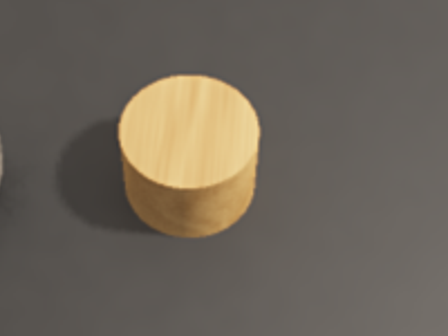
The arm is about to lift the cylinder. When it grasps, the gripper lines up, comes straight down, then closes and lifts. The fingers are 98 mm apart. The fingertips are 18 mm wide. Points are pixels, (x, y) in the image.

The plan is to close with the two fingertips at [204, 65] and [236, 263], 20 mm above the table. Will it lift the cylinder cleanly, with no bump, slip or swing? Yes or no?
Yes
